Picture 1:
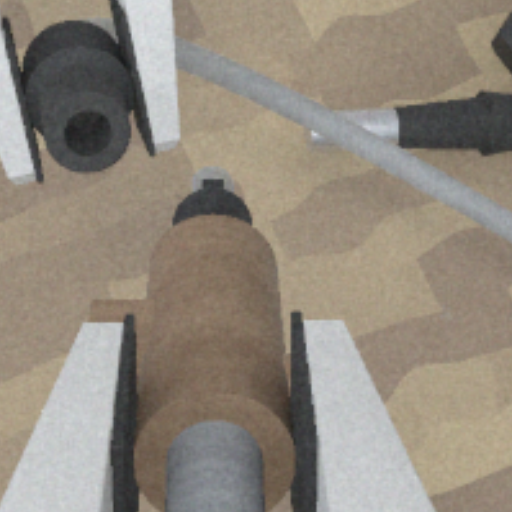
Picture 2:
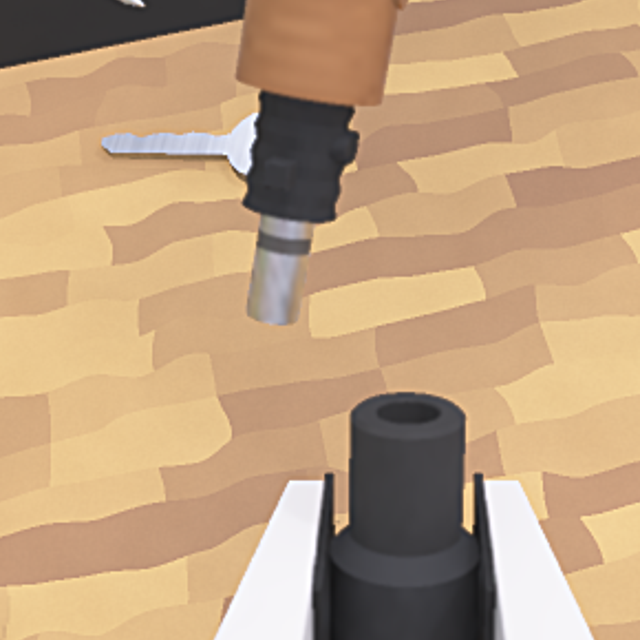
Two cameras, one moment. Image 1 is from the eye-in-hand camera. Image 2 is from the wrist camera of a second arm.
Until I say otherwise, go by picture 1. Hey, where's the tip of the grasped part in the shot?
(212, 184)
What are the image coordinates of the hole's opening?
(88, 134)
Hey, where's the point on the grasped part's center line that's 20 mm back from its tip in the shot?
(212, 279)
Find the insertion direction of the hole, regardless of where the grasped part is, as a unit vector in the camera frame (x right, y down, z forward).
[-0.17, -0.28, 0.94]
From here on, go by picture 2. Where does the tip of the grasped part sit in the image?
(271, 316)
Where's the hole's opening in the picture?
(408, 411)
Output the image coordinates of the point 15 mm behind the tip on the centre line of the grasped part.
(301, 135)
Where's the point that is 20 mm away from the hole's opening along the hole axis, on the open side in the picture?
(413, 155)
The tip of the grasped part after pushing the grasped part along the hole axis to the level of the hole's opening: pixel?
(272, 380)
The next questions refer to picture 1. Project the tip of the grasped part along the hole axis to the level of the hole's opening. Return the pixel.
(203, 164)
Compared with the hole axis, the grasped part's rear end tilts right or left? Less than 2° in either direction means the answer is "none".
Left
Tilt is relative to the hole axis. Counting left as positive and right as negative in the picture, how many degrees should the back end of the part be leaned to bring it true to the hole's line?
-9°
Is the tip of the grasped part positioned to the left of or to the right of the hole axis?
Right
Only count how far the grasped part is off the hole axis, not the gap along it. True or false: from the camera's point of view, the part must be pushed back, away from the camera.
False
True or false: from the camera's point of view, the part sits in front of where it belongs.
False
